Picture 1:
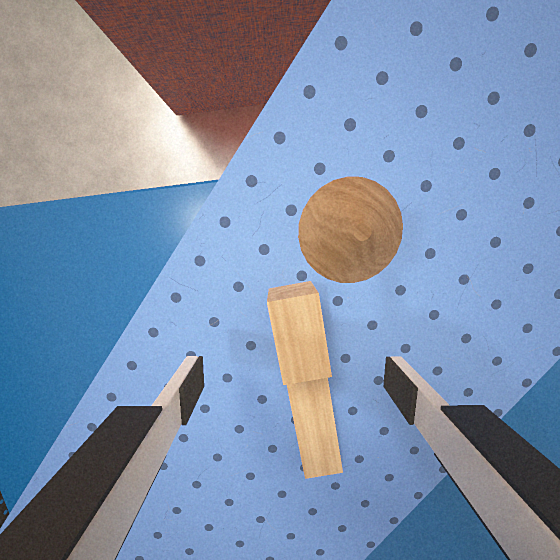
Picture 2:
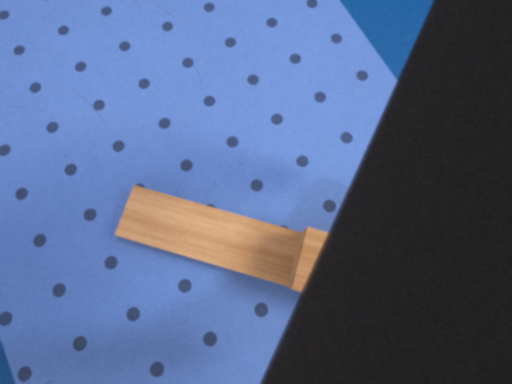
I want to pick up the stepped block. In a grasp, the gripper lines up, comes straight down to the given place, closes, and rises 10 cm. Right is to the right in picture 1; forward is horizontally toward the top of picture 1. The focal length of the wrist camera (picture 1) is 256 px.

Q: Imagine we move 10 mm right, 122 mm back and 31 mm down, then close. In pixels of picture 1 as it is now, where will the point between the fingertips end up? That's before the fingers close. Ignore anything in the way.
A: [302, 494]

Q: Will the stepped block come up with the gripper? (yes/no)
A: no

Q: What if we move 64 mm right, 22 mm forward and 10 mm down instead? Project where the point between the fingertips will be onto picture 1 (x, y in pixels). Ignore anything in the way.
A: [402, 327]

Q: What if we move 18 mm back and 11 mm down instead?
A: [292, 389]

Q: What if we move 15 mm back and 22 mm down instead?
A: [292, 373]

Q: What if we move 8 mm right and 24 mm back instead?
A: [307, 408]

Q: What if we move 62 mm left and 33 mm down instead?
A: [201, 345]

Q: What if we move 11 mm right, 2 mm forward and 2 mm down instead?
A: [312, 365]
